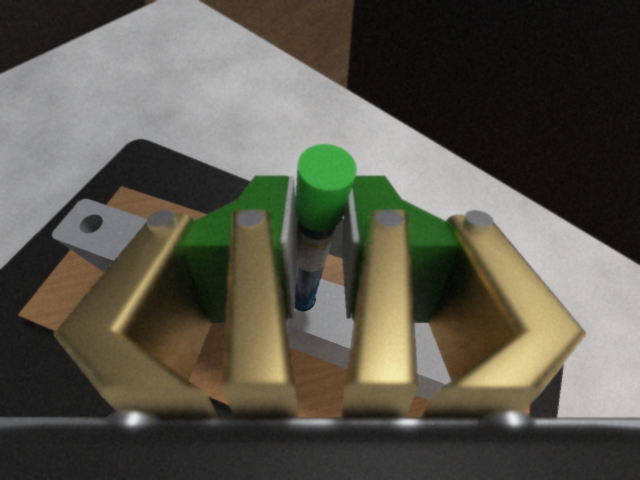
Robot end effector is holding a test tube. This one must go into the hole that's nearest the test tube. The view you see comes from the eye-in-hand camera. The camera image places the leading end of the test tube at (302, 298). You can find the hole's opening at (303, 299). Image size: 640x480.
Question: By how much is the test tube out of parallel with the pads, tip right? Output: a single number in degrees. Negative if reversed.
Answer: -6
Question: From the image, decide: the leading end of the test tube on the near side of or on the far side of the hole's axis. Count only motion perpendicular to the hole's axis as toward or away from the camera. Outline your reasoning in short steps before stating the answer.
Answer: Tip at (302, 298), hole at (303, 299)
Gap along the axis ≈ 10.5 mm
Pushed straight in, it lands at (303, 306)
Its miss has a component of 7.6 px to the near side
Scale that way ≈ 2.31 px/mm
Offset = 7.6 / 2.31 = 3.3 mm
Answer: Near side
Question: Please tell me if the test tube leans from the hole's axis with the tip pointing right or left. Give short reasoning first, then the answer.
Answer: Tip at (302, 298)
50 mm back along its center line: (314, 237)
If it were straight, that would be at (294, 237)
The difference has a component of 19.8 px right
At about 3.9 px/mm, that's 19.8 / 3.9 = 5.1 mm
Its top leans asin(5.1 / 50) = 6° that way, so its tip points left
Answer: Left
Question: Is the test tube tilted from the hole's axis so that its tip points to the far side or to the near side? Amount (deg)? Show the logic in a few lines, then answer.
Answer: Tip at (302, 298)
50 mm back along its center line: (314, 237)
If it were straight, that would be at (294, 237)
The difference has a component of 3.1 px to the near side
At about 3.42 px/mm, that's 3.1 / 3.42 = 0.9 mm
Its top leans asin(0.9 / 50) = 1° that way, so its tip points to the far side
Answer: 1° to the far side
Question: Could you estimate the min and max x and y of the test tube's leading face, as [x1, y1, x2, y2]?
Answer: [292, 288, 313, 309]
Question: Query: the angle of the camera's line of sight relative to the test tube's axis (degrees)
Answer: 18
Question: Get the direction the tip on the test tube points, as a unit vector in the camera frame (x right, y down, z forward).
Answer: [-0.10, 0.47, 0.88]
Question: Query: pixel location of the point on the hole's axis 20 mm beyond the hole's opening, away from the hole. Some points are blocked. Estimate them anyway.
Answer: (301, 281)
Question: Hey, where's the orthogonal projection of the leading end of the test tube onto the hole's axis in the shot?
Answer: (302, 290)
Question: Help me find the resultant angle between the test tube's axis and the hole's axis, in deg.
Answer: 6
